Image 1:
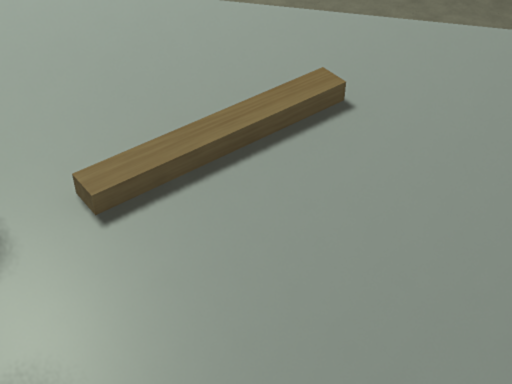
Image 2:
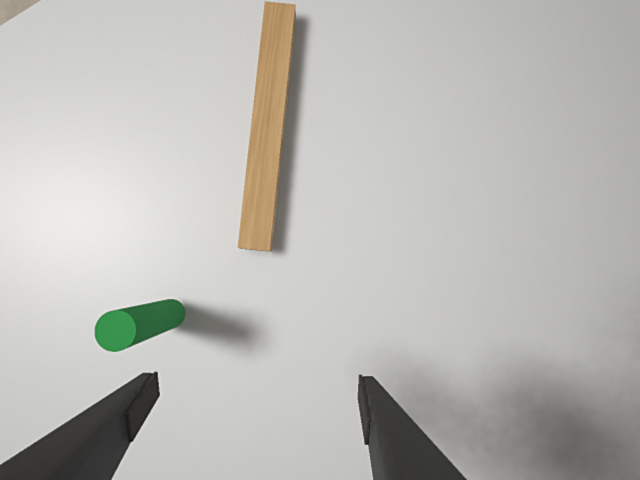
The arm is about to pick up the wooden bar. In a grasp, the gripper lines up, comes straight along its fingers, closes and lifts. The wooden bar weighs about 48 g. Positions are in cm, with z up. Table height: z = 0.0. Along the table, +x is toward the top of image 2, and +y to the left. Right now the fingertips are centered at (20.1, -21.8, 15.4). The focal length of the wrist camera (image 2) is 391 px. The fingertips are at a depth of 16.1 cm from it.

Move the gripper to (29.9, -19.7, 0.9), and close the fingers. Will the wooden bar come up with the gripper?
Yes.

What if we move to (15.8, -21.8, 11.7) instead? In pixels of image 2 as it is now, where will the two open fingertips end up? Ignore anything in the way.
(185, 449) and (350, 450)
